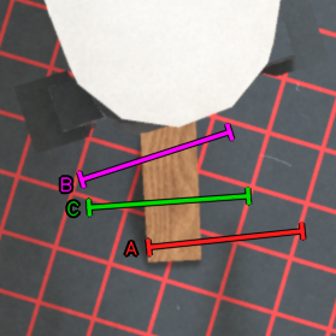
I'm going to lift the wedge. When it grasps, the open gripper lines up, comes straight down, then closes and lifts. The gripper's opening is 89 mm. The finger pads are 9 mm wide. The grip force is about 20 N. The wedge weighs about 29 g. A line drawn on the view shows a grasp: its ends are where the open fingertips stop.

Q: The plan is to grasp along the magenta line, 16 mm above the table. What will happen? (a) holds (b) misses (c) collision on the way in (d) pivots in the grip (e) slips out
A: a
